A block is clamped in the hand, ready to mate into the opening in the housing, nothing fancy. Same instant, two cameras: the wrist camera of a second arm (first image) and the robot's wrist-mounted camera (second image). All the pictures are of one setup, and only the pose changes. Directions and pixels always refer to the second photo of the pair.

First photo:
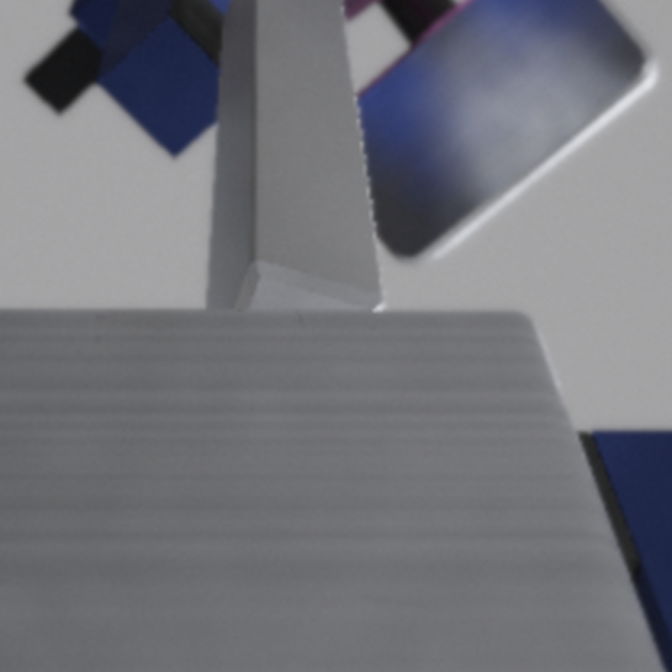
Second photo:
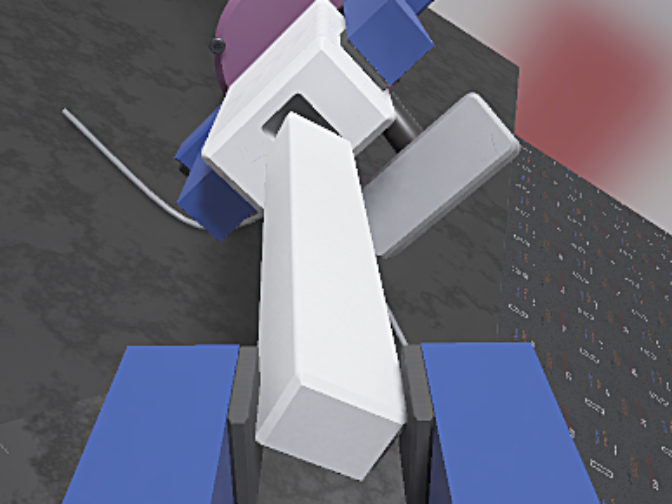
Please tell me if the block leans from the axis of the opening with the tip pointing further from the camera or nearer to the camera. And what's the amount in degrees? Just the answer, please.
nearer, 2 deg
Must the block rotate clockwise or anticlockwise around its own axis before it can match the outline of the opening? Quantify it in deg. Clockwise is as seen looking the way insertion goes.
clockwise, 18 deg
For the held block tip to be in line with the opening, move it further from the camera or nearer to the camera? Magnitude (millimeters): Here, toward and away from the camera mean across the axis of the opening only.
further, 1 mm
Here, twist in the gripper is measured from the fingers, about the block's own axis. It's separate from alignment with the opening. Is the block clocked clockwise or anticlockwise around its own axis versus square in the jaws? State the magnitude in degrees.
clockwise, 29 deg
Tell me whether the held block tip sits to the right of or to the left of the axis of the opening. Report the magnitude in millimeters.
right, 1 mm

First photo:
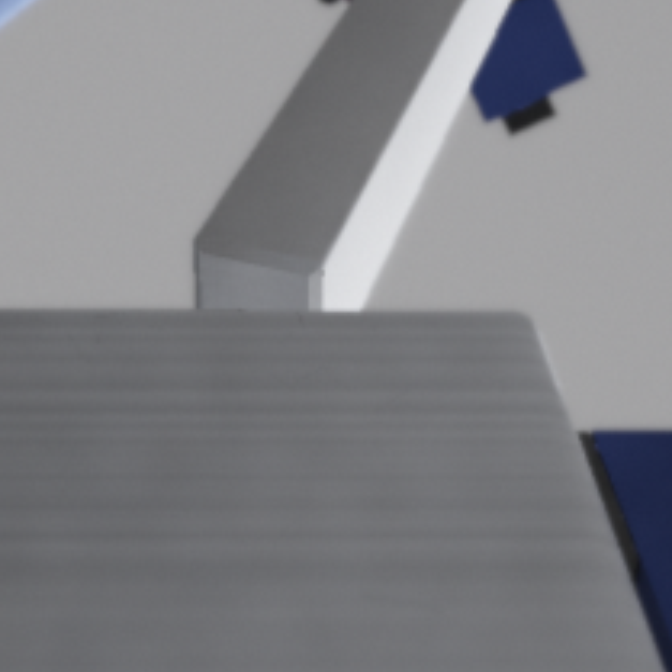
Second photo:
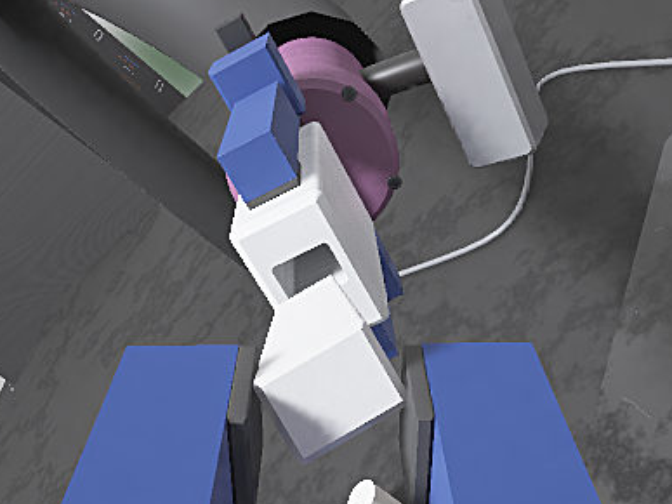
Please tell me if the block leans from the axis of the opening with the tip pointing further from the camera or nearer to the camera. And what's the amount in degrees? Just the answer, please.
further, 23 deg
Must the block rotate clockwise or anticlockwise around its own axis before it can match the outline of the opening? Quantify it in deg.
clockwise, 2 deg
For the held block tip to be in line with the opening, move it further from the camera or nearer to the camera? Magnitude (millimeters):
nearer, 1 mm
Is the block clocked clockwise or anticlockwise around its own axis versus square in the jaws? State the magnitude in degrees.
anticlockwise, 30 deg
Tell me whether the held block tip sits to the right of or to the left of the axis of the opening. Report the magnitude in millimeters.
right, 1 mm
